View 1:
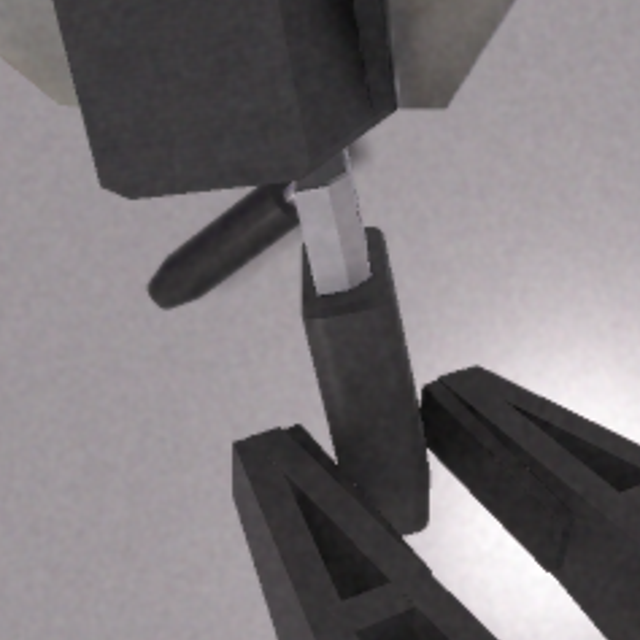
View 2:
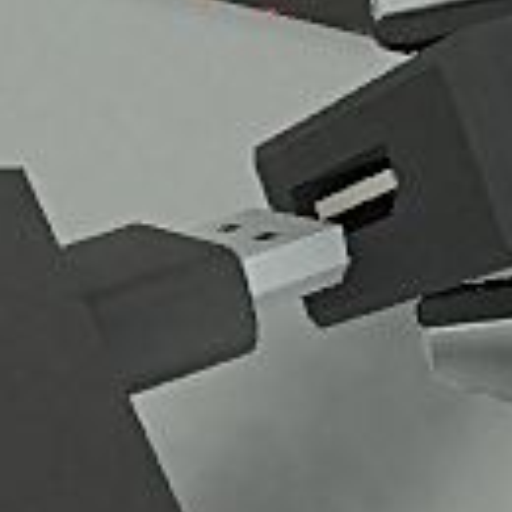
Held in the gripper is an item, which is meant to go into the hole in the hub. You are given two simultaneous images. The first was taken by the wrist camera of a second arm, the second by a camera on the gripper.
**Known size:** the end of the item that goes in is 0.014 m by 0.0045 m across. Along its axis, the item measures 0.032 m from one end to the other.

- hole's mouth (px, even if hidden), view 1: (276, 145)
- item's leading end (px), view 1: (319, 160)
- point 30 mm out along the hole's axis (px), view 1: (347, 492)
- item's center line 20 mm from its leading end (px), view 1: (369, 382)
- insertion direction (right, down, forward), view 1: [-0.14, -0.89, -0.43]
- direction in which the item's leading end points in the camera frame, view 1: [-0.16, -0.84, -0.52]
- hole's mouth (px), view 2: (345, 198)
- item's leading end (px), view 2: (305, 244)
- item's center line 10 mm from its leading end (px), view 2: (183, 285)
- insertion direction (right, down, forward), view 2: [0.92, -0.23, 0.33]
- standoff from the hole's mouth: 2.2 mm
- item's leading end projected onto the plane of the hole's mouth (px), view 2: (329, 235)
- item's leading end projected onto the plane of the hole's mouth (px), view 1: (314, 133)
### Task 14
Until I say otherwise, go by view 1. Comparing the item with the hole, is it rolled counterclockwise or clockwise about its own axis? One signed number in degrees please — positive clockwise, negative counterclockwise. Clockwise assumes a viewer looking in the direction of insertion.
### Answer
+16
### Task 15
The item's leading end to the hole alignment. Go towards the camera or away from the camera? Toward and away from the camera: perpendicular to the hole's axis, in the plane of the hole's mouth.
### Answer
towards
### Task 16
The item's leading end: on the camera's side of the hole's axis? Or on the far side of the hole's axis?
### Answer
far side
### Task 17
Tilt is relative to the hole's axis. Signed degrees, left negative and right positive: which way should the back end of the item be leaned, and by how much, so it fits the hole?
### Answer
-2°
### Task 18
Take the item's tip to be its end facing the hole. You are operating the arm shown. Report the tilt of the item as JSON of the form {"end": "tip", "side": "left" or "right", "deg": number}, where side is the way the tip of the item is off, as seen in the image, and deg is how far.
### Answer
{"end": "tip", "side": "left", "deg": 2}
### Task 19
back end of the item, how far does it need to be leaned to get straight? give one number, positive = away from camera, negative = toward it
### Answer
-6°
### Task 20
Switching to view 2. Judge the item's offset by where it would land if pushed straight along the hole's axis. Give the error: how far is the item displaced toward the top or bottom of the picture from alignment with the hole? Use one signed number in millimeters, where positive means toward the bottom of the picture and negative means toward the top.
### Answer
+2.2 mm
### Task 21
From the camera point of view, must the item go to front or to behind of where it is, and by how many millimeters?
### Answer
To front, 3.8 mm
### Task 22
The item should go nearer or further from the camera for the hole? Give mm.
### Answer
Nearer, 3.8 mm.
